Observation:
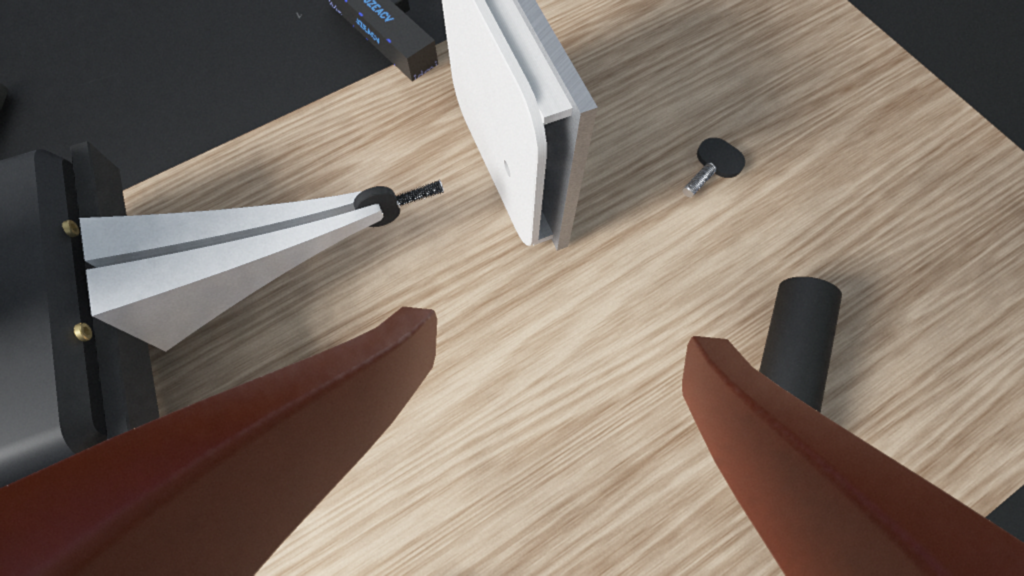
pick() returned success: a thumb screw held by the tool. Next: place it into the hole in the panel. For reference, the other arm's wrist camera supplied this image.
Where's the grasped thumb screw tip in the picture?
[441, 186]

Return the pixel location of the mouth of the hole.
[507, 168]

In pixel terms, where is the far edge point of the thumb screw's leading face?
[441, 186]

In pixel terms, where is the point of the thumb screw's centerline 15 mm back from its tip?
[398, 200]

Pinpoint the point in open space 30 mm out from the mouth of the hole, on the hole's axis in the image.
[422, 197]

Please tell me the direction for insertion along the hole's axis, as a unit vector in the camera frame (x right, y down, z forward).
[0.93, -0.35, 0.14]

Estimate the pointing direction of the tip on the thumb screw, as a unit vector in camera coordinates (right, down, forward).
[0.93, -0.34, 0.14]

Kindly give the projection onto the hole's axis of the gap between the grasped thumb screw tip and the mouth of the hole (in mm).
22.8

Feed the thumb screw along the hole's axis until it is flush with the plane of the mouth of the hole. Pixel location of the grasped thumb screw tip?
[505, 164]

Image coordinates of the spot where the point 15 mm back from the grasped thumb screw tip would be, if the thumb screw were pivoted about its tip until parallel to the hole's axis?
[398, 200]

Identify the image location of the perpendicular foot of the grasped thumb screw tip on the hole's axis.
[443, 190]

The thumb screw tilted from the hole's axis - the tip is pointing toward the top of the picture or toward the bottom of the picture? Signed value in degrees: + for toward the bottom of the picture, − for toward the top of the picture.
0

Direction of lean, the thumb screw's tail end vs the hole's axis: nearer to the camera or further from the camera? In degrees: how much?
0 degrees
